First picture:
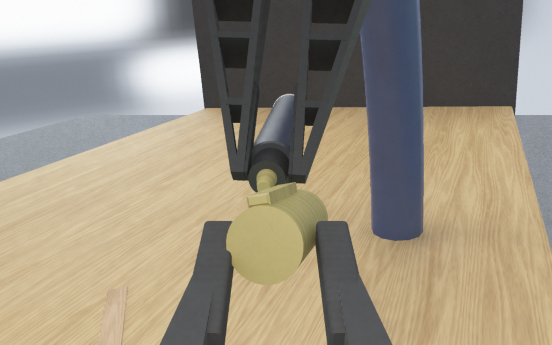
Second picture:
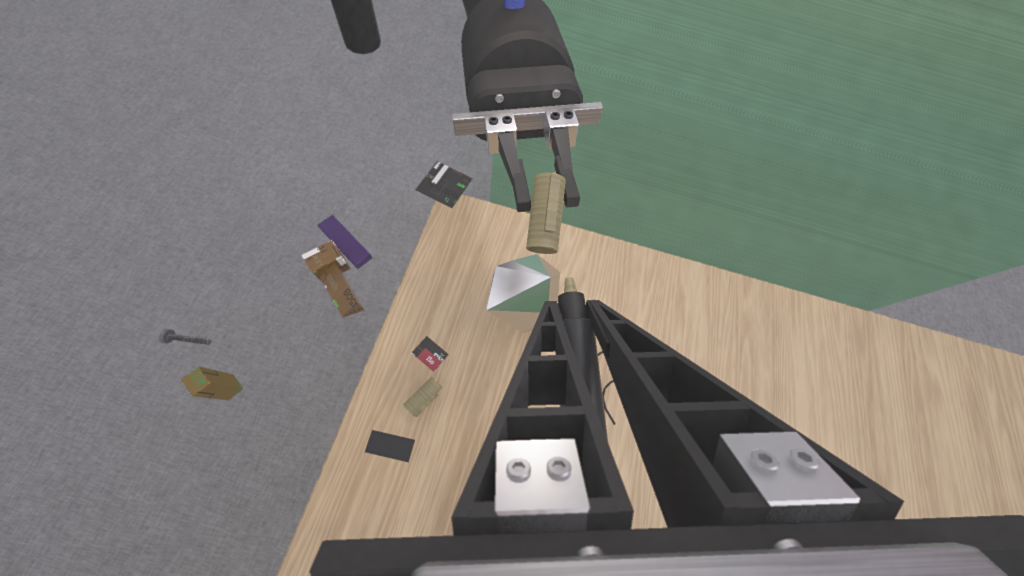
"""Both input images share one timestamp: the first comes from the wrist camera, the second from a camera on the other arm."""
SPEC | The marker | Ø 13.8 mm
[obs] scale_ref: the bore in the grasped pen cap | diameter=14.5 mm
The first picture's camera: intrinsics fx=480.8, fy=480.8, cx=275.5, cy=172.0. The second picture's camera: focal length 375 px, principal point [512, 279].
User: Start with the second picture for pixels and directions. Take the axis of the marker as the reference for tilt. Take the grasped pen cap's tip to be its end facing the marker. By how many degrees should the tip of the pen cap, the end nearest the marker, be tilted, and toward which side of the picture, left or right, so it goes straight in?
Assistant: 11° to the right

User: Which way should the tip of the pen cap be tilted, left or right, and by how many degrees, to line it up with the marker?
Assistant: Right, 11 degrees

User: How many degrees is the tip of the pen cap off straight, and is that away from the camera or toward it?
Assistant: 14°, away from the camera

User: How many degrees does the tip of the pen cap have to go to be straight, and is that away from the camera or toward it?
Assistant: 14°, toward the camera

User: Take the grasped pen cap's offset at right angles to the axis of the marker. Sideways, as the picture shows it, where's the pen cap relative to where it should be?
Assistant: Too far left

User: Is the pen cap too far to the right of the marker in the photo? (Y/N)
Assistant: N

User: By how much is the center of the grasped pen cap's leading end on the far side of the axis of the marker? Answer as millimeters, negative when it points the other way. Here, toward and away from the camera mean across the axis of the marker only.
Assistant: 0.2

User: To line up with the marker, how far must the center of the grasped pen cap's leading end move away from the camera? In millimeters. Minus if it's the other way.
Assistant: -0.2
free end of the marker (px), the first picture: [263, 188]
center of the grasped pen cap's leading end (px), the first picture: [299, 217]
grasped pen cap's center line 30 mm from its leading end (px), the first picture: [273, 238]
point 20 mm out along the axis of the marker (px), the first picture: [254, 213]
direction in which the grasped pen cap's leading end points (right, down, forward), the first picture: [0.24, -0.06, 0.97]
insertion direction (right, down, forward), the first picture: [0.09, -0.32, 0.94]
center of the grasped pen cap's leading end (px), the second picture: [541, 250]
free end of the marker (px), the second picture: [569, 278]
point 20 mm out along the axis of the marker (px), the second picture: [565, 242]
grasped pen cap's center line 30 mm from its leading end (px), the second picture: [548, 194]
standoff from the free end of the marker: 16.8 mm
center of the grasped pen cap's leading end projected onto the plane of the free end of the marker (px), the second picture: [544, 281]
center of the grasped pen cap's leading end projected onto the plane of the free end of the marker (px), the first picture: [301, 195]

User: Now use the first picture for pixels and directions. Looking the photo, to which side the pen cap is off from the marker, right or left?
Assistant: Right

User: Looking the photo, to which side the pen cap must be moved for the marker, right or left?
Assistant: Left
